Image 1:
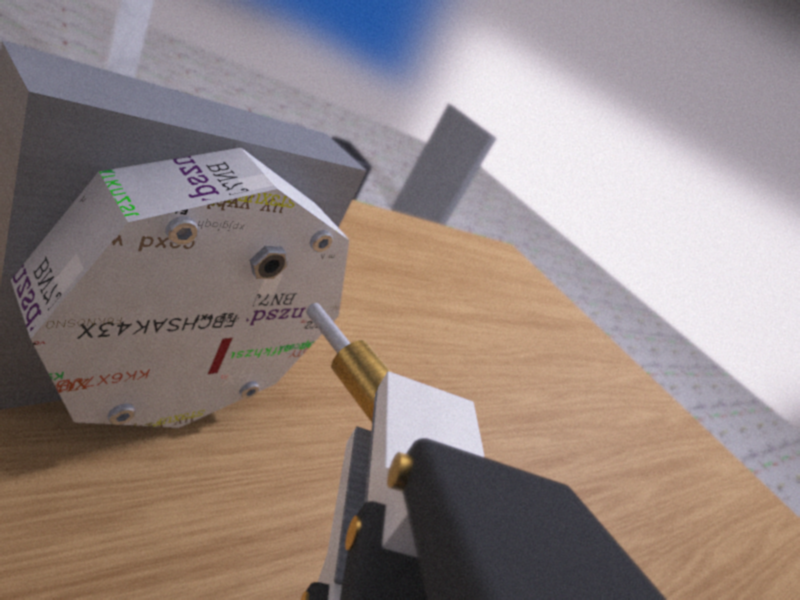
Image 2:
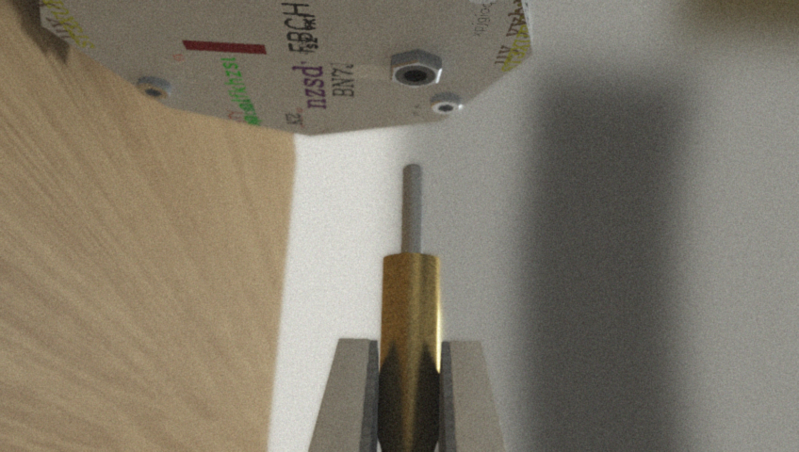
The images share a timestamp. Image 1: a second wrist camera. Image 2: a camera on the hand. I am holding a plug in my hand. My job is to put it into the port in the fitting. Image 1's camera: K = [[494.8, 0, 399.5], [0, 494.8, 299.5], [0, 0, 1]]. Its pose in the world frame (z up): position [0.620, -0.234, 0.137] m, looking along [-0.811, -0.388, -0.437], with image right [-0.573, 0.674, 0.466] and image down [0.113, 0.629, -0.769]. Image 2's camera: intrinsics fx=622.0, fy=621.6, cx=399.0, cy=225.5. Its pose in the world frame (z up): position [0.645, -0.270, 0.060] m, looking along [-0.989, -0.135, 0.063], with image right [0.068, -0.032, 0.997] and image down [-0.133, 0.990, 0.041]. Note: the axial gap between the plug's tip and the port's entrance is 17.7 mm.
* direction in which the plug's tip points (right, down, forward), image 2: [0.02, -0.96, 0.26]
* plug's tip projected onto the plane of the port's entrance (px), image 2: (414, 81)
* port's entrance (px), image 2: (415, 75)
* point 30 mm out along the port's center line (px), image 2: (412, 225)
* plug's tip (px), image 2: (413, 165)
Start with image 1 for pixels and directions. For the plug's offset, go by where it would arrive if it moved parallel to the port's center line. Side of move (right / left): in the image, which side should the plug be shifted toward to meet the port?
Left
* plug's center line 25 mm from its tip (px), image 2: (410, 297)
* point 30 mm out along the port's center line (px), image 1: (329, 341)
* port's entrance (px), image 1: (271, 266)
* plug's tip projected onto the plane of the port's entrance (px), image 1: (279, 266)
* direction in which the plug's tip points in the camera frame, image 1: [-0.59, -0.64, 0.49]
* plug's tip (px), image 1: (311, 307)
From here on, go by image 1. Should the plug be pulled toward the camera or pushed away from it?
pulled
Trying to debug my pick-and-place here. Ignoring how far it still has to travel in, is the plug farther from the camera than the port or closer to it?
Farther
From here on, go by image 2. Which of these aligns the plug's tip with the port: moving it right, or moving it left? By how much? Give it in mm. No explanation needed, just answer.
0.1 mm right
